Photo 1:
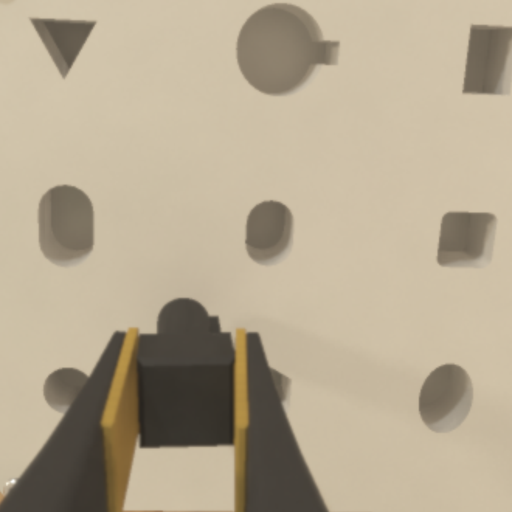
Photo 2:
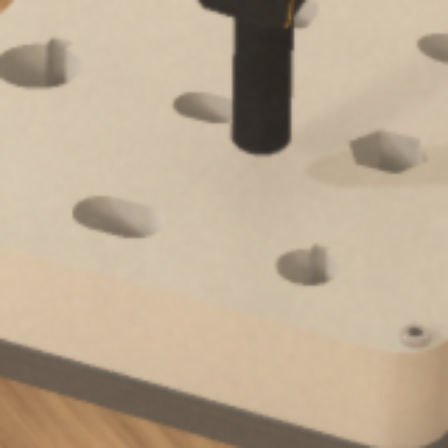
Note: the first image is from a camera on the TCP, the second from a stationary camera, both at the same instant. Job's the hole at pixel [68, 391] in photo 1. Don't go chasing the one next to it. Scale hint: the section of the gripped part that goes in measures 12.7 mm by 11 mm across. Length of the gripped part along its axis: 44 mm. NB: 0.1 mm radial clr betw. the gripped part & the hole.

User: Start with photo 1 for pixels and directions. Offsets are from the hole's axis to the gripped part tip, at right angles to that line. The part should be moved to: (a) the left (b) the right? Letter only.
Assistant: a
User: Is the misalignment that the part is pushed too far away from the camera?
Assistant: No
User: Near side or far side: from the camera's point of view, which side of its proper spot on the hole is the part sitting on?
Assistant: Near side
